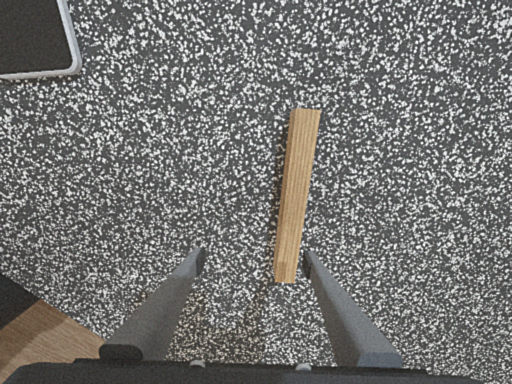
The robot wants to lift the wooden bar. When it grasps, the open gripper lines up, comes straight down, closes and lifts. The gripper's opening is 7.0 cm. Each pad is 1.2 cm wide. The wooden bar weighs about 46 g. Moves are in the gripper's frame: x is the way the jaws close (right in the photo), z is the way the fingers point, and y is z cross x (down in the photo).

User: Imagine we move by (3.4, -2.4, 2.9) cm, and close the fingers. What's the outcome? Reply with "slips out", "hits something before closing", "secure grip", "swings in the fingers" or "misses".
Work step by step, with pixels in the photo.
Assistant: Open fingertips: (254, 210) and (339, 213)
Their height above the table: 3.2 cm
Way in: clear.
Between the pads: nothing. They close 0.4 cm short of it.
Answer: misses

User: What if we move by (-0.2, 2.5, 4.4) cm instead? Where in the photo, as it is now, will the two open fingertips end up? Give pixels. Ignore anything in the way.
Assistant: (215, 251) and (288, 253)

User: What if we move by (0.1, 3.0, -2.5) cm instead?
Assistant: (198, 317) and (306, 320)

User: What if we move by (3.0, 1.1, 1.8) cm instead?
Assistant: (248, 254) and (333, 257)

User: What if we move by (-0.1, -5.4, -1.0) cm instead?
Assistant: (197, 185) and (313, 189)
